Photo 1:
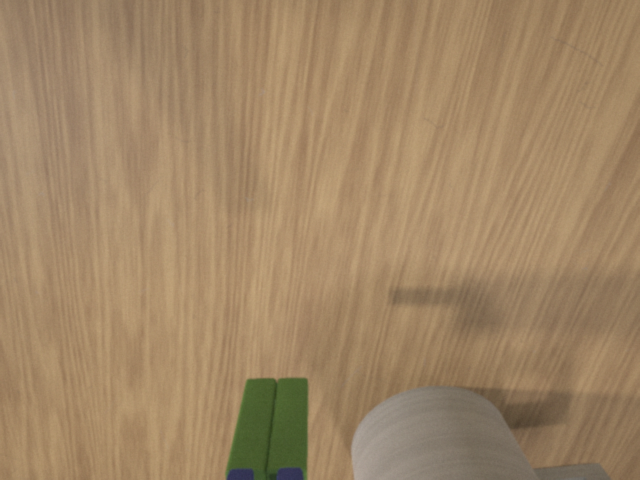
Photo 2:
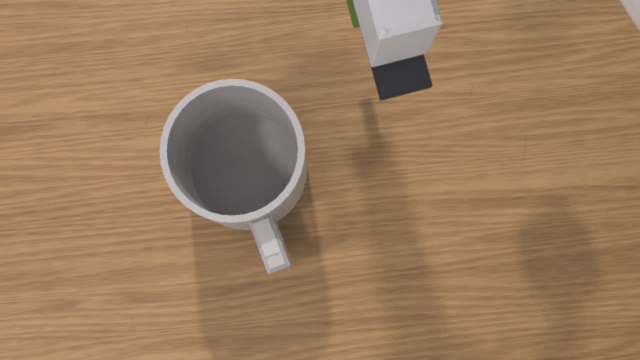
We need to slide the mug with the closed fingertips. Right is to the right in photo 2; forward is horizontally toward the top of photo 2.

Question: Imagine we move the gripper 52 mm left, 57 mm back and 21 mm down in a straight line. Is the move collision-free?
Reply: No.
